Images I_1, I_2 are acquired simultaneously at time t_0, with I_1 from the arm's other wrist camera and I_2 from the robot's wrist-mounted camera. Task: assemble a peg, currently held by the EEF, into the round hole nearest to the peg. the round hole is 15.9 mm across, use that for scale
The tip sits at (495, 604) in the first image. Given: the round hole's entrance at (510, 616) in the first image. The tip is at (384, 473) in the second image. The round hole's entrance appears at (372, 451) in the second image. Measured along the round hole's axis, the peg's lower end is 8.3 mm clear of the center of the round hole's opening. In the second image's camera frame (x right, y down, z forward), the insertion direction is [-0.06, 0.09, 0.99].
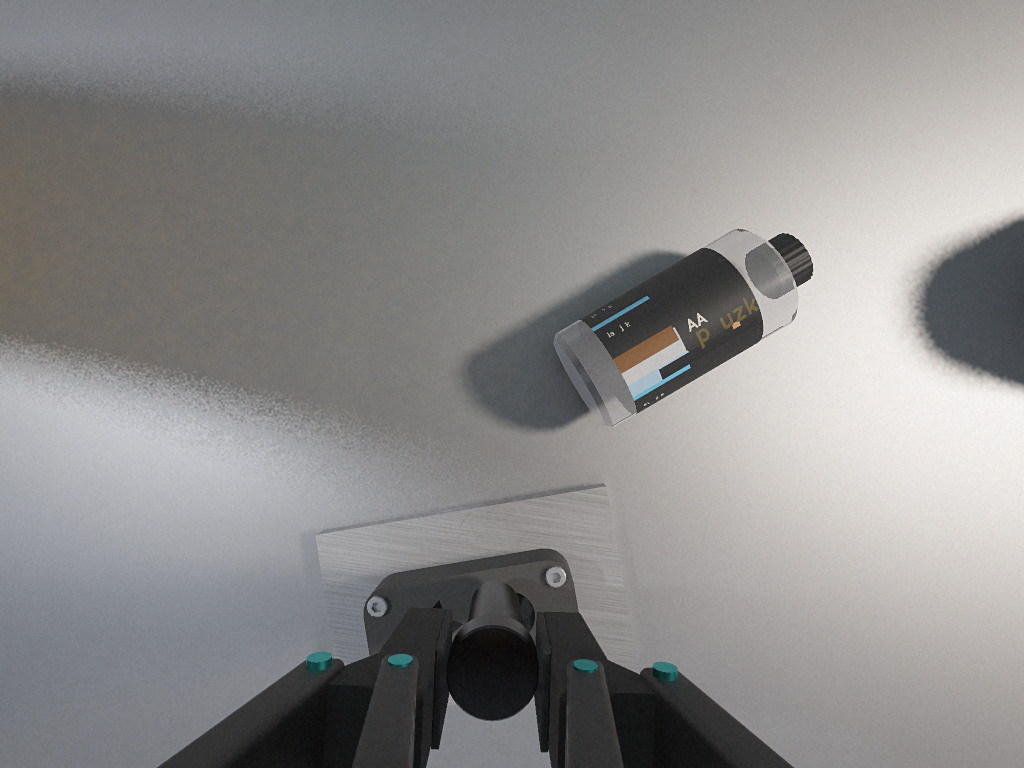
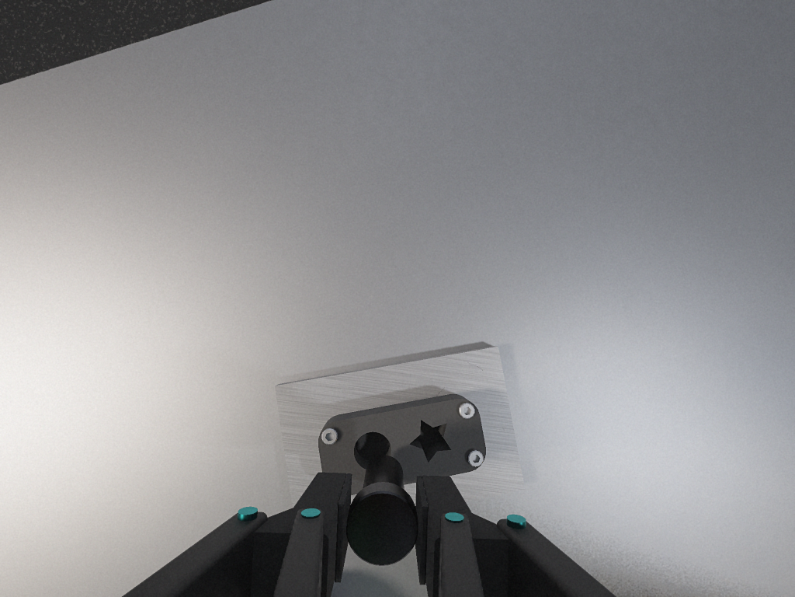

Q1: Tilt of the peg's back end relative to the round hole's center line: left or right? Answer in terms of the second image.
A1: left

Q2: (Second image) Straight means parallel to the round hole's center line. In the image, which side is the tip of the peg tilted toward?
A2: Right

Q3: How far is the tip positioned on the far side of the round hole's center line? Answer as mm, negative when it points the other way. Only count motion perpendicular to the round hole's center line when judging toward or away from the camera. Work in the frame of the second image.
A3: 6.9

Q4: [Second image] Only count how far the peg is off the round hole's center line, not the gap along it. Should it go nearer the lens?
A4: Yes

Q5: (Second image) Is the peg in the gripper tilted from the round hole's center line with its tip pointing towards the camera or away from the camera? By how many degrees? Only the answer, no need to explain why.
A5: towards, 1°

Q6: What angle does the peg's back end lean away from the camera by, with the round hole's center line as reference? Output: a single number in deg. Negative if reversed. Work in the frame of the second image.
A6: 1
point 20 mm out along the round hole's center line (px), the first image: (509, 643)
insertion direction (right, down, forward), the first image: [0.02, 0.04, 1.00]
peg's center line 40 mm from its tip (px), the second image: (382, 519)
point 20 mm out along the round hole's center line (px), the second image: (372, 465)
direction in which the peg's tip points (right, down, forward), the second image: [-0.02, 0.06, 1.00]
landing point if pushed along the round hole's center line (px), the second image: (383, 467)
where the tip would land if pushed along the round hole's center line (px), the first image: (496, 595)
